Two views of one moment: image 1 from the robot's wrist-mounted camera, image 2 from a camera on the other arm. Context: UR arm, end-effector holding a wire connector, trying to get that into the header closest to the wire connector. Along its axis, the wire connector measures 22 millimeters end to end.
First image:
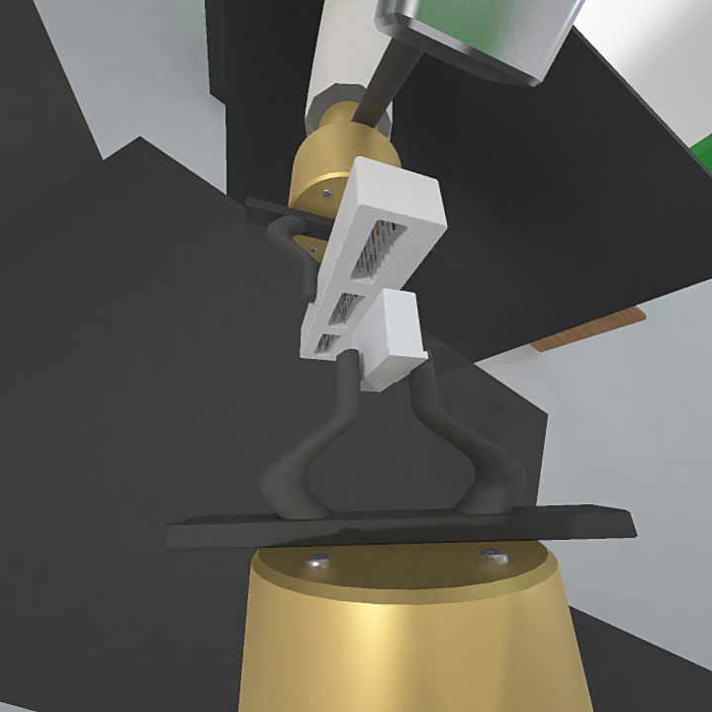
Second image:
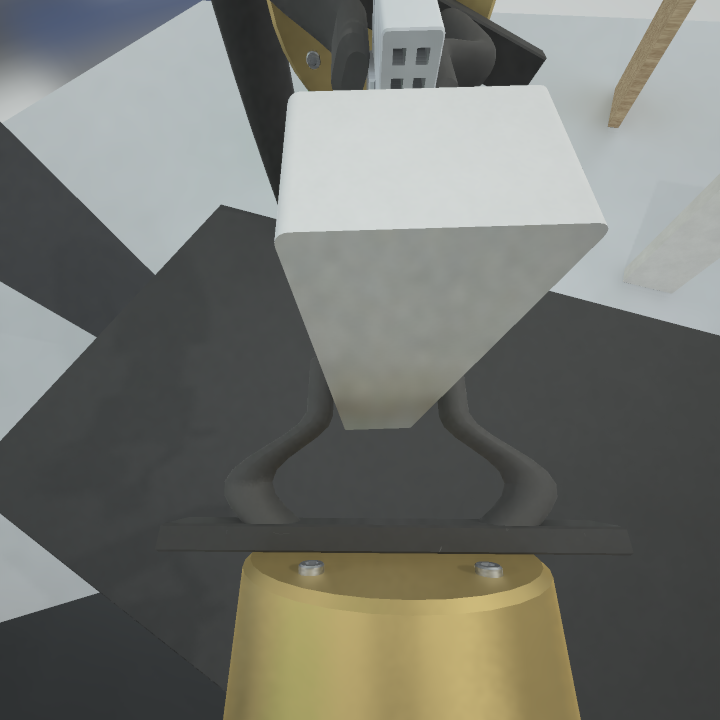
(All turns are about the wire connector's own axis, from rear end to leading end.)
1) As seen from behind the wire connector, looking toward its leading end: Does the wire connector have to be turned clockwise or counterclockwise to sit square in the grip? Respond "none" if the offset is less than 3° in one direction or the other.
counterclockwise
